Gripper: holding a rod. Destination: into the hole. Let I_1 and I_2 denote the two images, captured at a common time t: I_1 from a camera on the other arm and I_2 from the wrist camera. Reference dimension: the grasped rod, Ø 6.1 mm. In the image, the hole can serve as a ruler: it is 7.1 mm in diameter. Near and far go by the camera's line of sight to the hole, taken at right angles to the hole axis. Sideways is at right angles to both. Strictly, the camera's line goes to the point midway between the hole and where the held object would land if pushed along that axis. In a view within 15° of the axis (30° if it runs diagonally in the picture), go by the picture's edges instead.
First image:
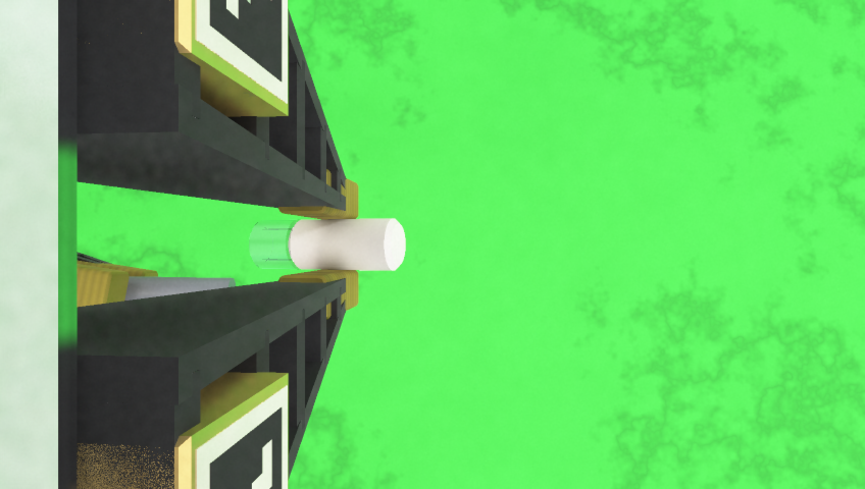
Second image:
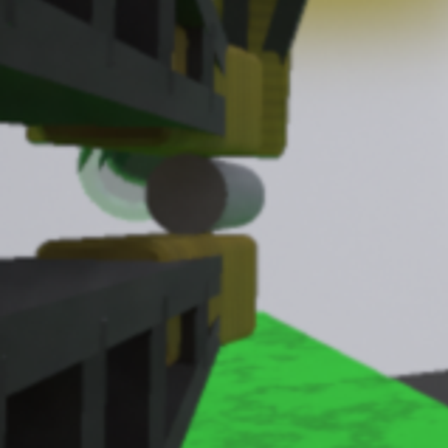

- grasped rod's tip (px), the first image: (231, 291)
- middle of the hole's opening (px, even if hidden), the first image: (262, 244)
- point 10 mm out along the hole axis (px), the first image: (225, 244)
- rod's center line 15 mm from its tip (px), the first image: (164, 290)
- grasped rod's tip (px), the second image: (233, 195)
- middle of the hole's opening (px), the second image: (132, 171)
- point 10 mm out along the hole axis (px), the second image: (114, 206)
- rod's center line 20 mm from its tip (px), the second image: (206, 195)
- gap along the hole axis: 7.5 mm
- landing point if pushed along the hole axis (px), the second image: (241, 169)
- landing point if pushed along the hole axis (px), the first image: (260, 292)
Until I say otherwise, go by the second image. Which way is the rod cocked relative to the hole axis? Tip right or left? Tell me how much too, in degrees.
8° right
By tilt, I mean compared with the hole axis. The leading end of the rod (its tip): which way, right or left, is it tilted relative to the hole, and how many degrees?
Right, 8°
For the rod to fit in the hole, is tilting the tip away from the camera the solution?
No
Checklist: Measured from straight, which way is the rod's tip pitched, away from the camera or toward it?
The tip is pitched 19° away from the camera.
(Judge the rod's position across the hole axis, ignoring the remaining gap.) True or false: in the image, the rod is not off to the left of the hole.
True
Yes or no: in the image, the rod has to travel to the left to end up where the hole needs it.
Yes
